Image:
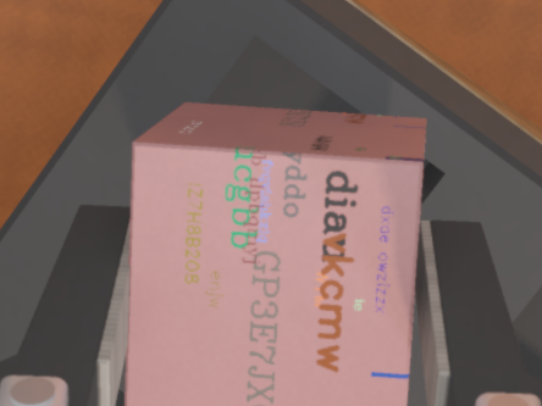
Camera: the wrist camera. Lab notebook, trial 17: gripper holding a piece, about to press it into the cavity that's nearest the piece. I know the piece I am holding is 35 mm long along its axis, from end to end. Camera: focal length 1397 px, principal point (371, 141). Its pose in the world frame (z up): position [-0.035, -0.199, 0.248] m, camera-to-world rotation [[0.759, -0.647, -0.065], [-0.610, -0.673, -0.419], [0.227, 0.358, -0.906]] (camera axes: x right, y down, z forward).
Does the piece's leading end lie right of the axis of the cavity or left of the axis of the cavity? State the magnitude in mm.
Right, 3 mm
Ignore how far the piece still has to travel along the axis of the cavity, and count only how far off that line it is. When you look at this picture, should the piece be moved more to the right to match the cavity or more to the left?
left
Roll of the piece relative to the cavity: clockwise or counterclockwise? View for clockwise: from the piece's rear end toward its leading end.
Counterclockwise
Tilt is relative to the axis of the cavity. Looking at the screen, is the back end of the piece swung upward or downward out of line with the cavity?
upward
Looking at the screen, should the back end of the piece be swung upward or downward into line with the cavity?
downward
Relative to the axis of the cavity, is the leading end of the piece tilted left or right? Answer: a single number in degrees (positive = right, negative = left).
2.7
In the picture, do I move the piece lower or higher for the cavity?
Move it higher in the picture.
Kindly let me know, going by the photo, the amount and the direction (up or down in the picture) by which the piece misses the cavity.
Down, 2 mm
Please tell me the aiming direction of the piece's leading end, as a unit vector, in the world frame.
[0.08, -0.33, -0.94]
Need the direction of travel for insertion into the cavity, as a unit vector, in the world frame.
[0.07, -0.28, -0.96]
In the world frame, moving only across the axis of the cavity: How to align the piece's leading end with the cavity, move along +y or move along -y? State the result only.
+y
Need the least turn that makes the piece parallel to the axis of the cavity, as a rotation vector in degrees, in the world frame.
[3, 1, 0]
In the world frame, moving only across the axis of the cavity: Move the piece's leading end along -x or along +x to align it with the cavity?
-x
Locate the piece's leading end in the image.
(299, 227)
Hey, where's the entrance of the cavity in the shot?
(282, 197)
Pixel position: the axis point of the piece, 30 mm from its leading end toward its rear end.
(275, 282)
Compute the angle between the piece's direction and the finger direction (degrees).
19.0°
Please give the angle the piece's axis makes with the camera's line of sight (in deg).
14.4°
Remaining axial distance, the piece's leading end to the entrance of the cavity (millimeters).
Hard to tell when looking along the axis: roughly 0 to 19 mm. A look from the side would settle it.
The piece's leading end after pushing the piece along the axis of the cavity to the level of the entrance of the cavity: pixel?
(303, 208)
